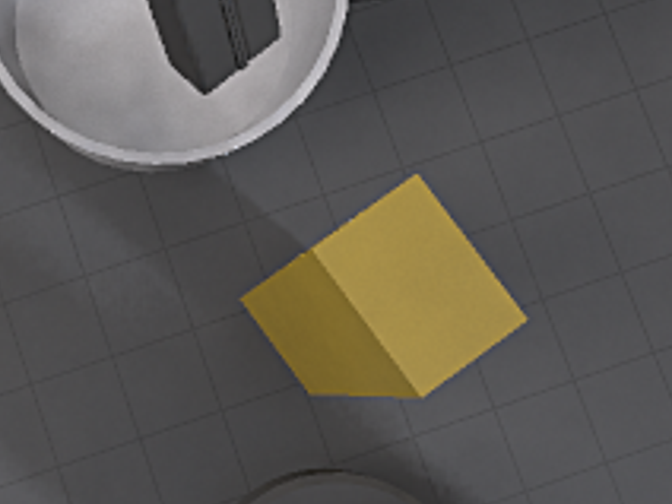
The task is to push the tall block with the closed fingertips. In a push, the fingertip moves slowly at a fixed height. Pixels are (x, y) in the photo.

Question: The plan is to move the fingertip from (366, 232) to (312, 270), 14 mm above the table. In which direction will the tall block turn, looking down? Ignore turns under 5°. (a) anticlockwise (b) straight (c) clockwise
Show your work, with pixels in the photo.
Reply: In the photo, it goes mostly left.
The center of mass is at (352, 306). Projected to the push's height, it's at (317, 318).
The push's line passes above the center of mass.
Pushing left, above the center of mass, turns it counterclockwise.
Answer: a
